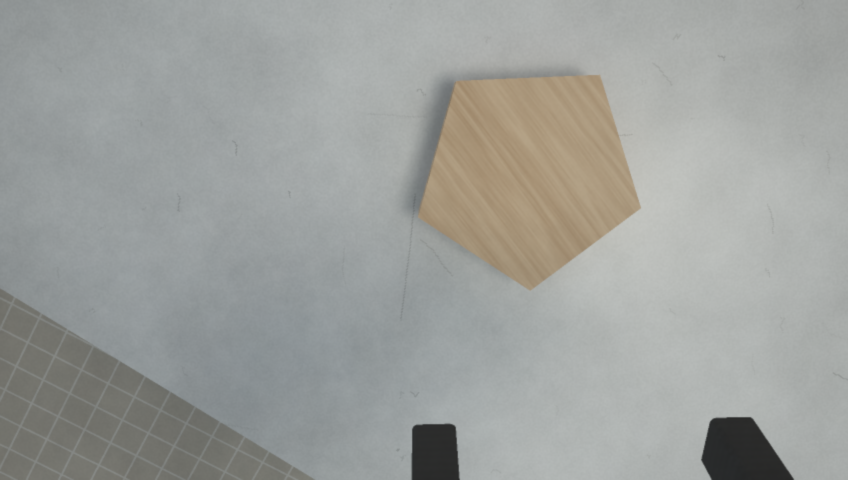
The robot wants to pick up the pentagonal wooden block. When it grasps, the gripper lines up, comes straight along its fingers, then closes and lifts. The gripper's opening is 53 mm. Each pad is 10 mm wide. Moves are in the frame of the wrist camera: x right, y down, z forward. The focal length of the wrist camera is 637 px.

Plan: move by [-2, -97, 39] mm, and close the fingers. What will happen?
The fingers miss it, and close on air.
